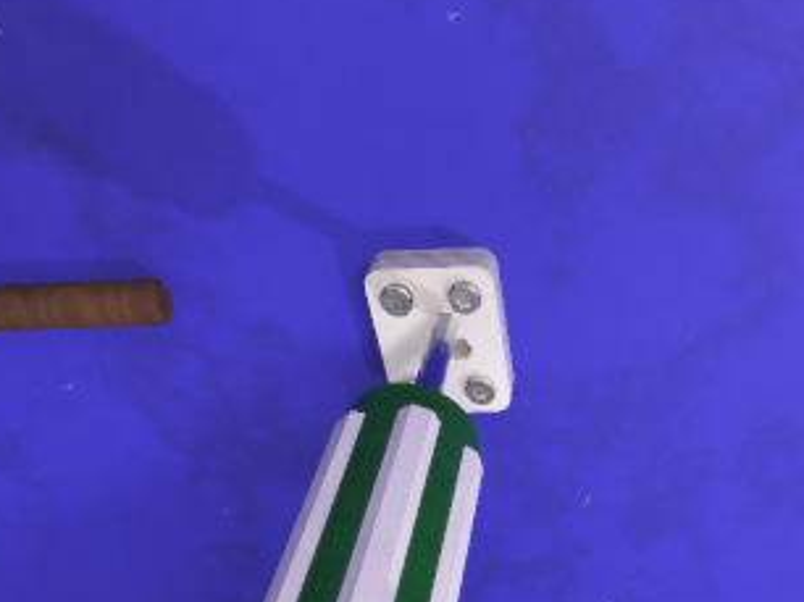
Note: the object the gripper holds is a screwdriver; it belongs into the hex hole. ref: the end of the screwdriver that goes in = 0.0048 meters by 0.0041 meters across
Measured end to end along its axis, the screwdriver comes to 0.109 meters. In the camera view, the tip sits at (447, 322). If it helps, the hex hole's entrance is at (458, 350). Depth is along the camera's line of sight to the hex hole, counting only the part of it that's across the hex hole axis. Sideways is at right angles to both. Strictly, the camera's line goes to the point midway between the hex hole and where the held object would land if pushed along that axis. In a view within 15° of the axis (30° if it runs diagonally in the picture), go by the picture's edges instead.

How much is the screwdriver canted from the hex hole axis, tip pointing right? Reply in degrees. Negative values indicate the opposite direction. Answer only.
+0.6
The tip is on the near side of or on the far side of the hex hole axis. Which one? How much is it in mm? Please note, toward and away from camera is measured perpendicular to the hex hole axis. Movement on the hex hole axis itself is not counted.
near side, 6.9 mm
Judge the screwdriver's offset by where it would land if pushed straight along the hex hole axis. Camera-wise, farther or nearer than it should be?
Nearer
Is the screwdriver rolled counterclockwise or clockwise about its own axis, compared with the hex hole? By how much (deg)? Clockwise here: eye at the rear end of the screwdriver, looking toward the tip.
Unclear from this view: probably between 9.0° clockwise and 19.0° counterclockwise. A closer look or another angle would help.
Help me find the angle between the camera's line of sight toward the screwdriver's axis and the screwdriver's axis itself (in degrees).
29.8°
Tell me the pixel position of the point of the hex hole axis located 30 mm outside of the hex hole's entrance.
(436, 441)
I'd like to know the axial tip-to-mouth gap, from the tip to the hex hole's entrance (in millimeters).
3.5 mm
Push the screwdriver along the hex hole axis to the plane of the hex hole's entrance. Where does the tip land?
(449, 313)
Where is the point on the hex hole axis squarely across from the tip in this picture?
(455, 360)
